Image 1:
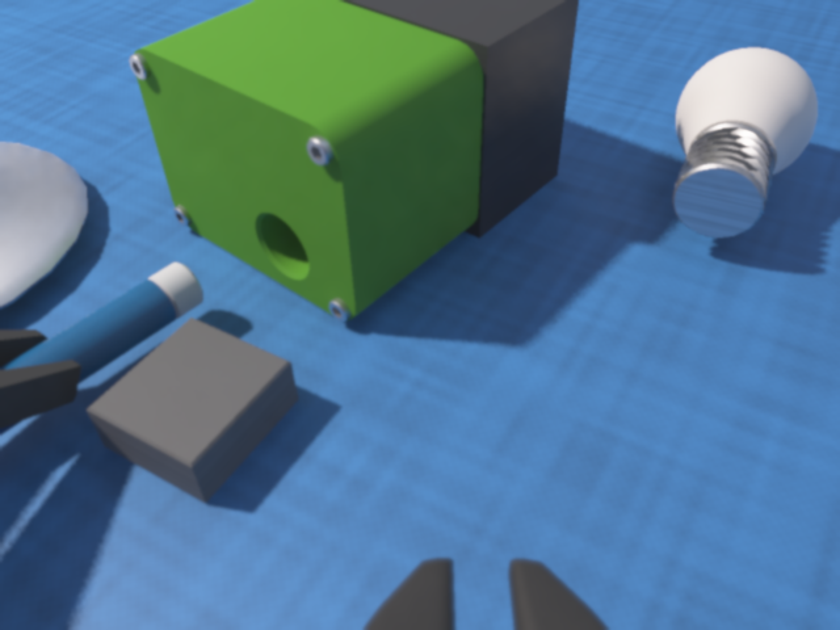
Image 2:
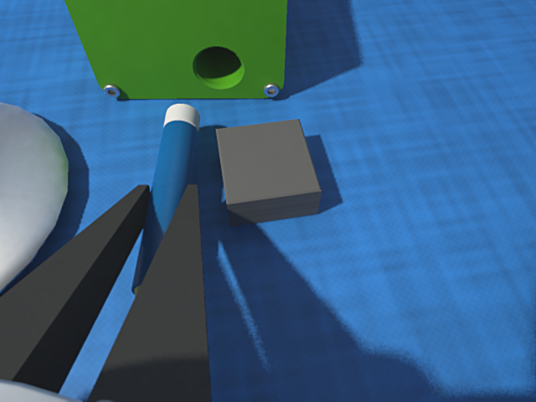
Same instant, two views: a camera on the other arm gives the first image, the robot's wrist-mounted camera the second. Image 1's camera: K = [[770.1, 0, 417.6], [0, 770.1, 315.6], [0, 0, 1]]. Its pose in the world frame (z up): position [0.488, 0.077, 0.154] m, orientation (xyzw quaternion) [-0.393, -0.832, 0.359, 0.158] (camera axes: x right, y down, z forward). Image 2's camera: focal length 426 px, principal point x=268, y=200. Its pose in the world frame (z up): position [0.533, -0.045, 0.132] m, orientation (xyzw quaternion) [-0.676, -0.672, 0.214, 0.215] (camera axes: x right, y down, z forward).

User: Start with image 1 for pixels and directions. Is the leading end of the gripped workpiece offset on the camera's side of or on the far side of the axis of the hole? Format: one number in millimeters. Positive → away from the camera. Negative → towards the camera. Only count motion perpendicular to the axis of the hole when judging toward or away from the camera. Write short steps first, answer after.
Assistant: Image 1: leading end at x=190, y=281, hole at x=281, y=246
Image 2: leading end at x=183, y=114, hole at x=218, y=68
Let g be the gap along the axis, d the offset away from image 1's camera, and s the offset downward in image 1
s ≈ -5.8 mm
In image 1 it looks 26.5 mm out along the axis: 0.88 g + 0.47 d + 0.01 s = 26.5
In image 2 it looks -12.1 mm across the axis (right is positive): -0.6 d + 0.8 s = -12.1
Solving: g = 23.5 mm, d = 12.4 mm
=> 12.4
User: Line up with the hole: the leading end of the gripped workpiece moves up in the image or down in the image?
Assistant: Down
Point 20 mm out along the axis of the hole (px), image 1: x=227, y=283
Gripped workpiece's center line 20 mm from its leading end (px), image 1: x=129, y=320
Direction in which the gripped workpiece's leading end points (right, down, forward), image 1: [0.65, -0.54, 0.54]
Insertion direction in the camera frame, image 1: [0.64, -0.54, 0.54]
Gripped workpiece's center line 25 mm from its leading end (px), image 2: x=175, y=162
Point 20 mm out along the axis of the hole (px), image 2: x=215, y=100
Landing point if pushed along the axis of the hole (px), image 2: x=189, y=76
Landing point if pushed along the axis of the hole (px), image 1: x=253, y=240
